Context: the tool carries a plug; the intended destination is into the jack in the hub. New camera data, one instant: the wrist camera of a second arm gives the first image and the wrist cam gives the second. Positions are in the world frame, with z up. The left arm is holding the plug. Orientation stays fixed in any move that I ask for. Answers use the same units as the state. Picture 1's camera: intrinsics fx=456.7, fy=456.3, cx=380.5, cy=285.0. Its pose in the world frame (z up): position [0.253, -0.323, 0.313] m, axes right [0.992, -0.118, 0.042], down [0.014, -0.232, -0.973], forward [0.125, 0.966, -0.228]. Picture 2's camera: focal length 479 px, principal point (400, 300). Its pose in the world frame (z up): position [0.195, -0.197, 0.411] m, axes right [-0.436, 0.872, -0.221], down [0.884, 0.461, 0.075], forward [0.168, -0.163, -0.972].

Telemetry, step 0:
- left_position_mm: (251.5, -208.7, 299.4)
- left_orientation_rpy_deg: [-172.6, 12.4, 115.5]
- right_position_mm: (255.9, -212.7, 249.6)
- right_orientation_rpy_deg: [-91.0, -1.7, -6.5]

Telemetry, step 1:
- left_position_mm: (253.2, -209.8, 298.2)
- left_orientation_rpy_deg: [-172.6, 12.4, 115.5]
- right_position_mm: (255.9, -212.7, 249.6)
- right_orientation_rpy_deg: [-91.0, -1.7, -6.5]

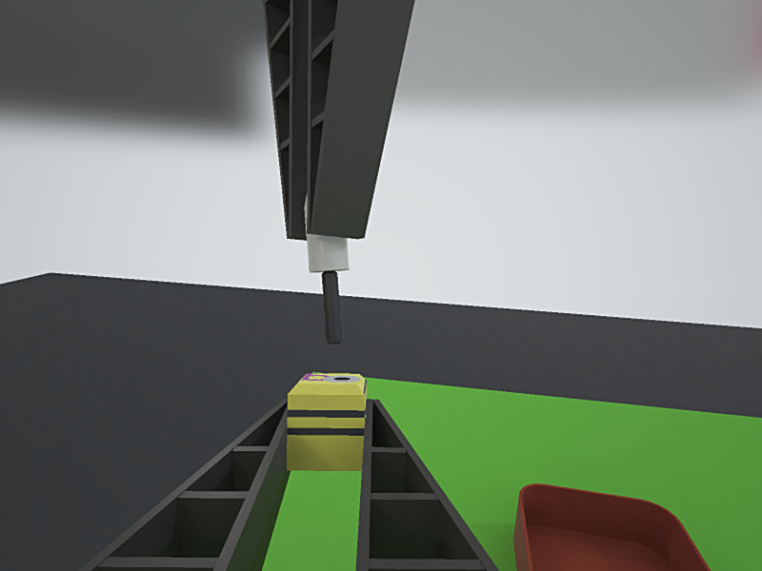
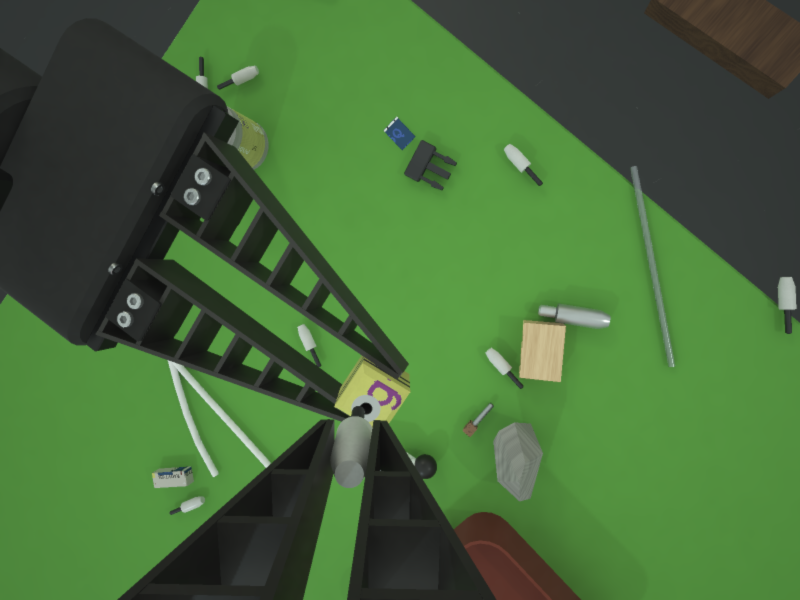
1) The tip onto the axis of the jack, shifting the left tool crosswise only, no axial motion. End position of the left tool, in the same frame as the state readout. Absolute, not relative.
(255.3, -207.1, 297.5)

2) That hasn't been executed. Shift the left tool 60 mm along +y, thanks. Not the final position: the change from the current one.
(0.0, 60.0, 0.0)
